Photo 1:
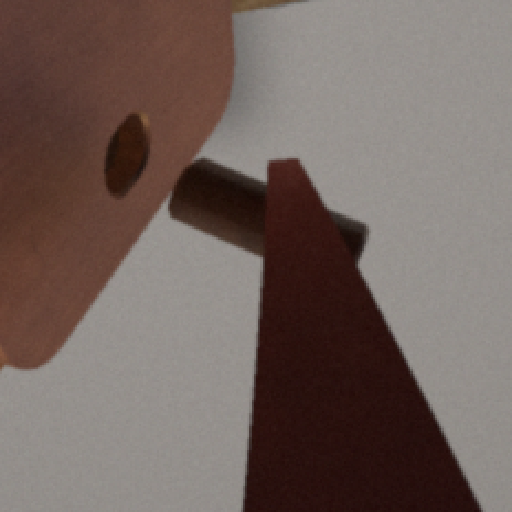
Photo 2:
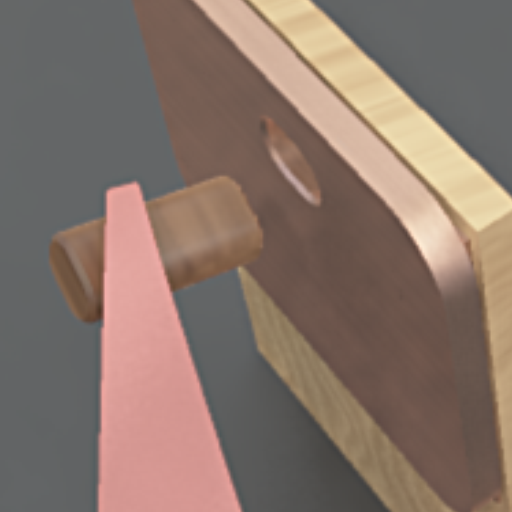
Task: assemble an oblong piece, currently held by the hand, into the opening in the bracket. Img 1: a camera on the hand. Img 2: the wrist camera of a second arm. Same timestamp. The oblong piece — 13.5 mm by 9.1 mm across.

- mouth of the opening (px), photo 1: (128, 153)
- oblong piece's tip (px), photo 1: (183, 185)
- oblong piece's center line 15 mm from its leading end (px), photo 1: (274, 223)
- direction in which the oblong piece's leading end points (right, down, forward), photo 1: [-0.90, -0.36, 0.24]
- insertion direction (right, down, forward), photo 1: [-0.92, -0.10, 0.37]
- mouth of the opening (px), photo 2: (290, 160)
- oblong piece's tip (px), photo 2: (241, 216)
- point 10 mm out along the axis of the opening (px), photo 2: (234, 193)
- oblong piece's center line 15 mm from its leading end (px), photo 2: (153, 249)
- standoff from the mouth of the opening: 1.2 cm
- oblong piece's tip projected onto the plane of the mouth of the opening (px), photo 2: (307, 177)
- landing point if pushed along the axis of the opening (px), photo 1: (115, 174)
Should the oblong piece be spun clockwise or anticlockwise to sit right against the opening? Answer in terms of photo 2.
anticlockwise
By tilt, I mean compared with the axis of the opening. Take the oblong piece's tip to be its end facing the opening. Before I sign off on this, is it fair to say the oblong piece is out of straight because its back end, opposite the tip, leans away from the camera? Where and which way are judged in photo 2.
No
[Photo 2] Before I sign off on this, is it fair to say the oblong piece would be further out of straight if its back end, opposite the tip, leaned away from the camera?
No
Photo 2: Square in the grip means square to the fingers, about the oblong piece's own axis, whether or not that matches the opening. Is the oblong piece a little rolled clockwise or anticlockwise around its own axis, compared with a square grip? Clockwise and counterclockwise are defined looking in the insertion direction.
clockwise
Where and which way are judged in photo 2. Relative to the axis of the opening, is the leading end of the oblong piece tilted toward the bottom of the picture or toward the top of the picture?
down
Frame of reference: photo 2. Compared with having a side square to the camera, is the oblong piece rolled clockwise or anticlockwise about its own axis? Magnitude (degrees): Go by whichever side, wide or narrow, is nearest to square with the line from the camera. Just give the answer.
19 deg anticlockwise
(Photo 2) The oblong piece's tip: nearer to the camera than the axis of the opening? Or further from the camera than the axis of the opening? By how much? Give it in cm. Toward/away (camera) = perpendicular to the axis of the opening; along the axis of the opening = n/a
0.4 cm nearer
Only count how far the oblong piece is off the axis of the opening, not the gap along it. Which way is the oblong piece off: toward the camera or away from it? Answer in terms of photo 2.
Toward the camera, 4 mm.
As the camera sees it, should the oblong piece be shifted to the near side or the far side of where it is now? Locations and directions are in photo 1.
the far side
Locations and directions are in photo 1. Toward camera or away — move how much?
4 mm away from the camera.
